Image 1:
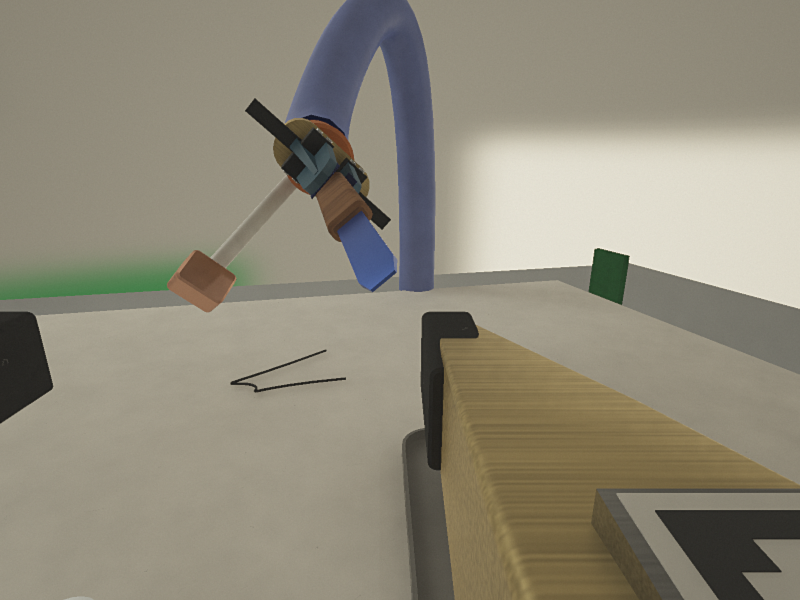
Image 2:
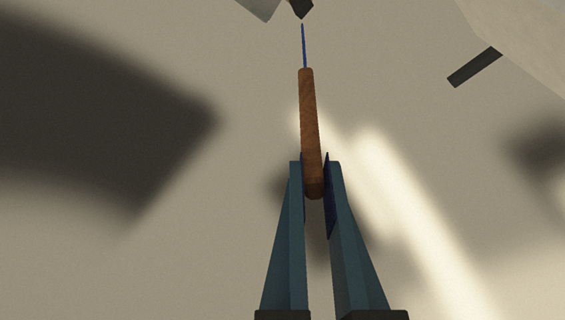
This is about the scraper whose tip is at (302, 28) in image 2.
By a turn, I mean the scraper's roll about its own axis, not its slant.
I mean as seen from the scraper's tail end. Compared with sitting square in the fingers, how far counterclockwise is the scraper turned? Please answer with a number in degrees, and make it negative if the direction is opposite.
+9
